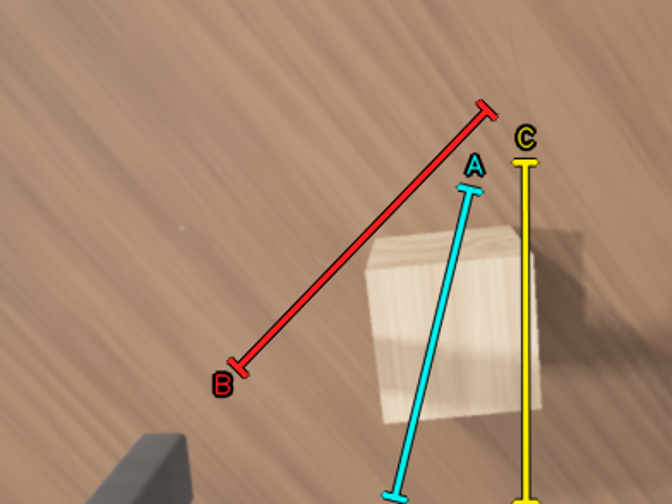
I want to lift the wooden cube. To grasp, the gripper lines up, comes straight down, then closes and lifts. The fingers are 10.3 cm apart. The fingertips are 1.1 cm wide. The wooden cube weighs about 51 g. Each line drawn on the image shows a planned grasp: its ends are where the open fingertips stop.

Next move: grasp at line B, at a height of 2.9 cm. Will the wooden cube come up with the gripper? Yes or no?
No
